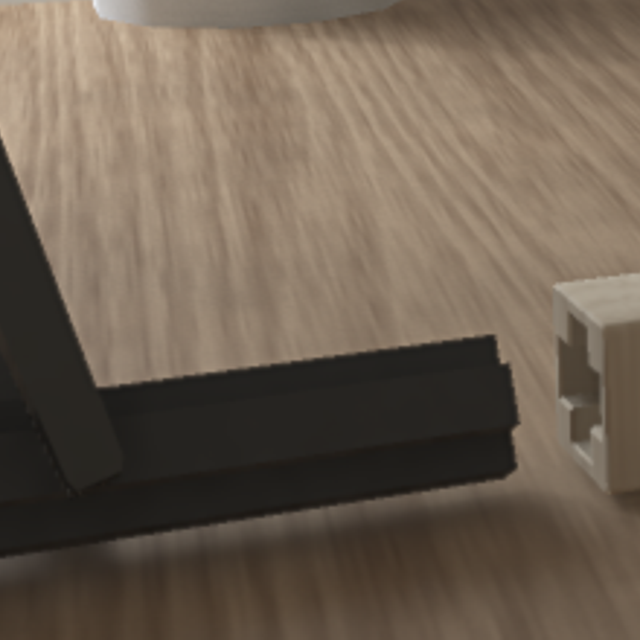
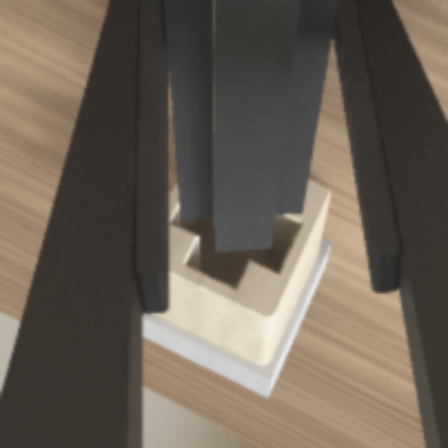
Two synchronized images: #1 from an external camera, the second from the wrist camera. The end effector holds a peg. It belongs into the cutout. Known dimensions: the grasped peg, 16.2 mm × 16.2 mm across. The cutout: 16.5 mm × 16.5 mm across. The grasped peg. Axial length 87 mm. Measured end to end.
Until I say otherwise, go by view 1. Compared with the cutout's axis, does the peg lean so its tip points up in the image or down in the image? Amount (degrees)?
0 degrees

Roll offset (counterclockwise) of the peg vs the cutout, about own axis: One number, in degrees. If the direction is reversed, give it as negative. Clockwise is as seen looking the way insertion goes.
29

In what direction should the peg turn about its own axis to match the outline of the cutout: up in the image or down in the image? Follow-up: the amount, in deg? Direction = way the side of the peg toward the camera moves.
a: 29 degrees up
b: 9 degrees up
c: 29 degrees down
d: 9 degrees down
c
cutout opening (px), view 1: [579, 387]
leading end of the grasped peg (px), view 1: [499, 406]
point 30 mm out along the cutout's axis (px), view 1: [333, 423]
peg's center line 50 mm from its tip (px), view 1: [68, 469]
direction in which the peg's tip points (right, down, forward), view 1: [0.92, -0.07, 0.38]
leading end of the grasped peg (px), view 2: [240, 190]
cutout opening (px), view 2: [236, 222]
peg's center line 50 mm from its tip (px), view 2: [247, 10]
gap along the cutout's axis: 10.0 mm
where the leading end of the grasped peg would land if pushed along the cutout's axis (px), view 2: [239, 216]
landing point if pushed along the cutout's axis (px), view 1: [579, 395]

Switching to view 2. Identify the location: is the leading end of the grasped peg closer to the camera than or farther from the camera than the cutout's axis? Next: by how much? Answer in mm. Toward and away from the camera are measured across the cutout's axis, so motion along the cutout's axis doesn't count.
farther, 0.9 mm
